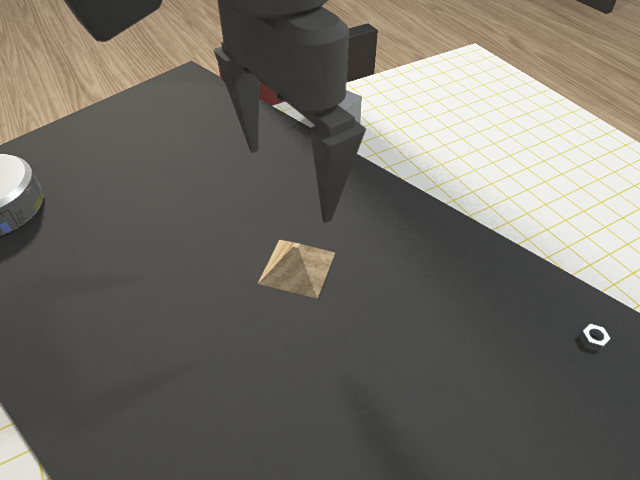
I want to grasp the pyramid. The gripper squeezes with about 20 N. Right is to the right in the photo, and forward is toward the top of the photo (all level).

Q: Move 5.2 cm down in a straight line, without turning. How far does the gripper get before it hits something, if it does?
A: All the way
